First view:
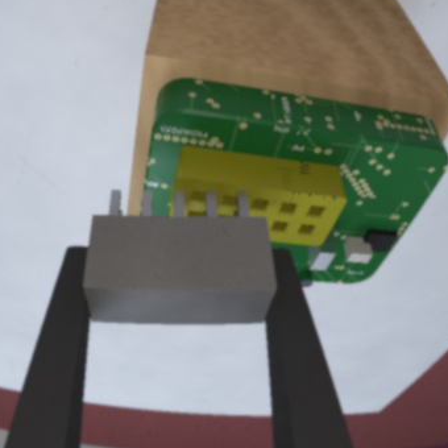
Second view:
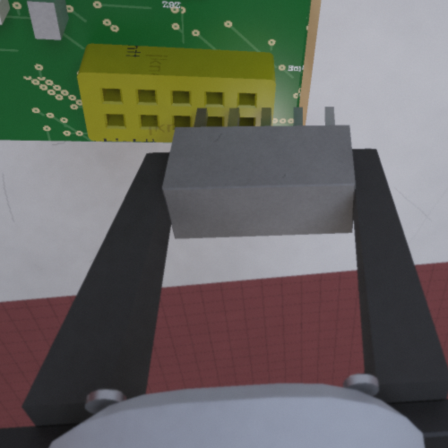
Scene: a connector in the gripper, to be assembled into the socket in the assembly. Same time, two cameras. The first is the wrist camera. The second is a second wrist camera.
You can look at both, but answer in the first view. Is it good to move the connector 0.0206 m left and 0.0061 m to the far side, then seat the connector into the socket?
Not yet. That move goes the wrong way. Swing the connector's rear end 4° left, pivoting on its leading end. Roll it 6° clockwise, as seen from its rear end. Shift the connector 0.0206 m right and 0.0061 m to the far side. Then guide it straight in.
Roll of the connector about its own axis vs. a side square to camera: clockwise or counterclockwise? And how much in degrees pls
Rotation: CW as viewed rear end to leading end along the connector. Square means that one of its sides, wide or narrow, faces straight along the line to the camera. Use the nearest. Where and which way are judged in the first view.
Clockwise, 2°
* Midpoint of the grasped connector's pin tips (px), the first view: (178, 203)
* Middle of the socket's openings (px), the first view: (256, 215)
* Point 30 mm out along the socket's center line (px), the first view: (260, 312)
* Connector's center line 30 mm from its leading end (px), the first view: (179, 305)
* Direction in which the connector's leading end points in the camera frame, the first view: [0.02, -0.63, 0.77]
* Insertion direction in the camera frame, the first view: [0.09, -0.62, 0.78]
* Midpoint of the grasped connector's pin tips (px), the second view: (267, 122)
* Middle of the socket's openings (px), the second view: (181, 110)
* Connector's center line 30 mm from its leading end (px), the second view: (262, 209)
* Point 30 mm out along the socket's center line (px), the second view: (173, 199)
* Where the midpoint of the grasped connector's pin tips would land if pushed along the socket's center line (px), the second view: (267, 119)
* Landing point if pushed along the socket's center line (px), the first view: (178, 199)
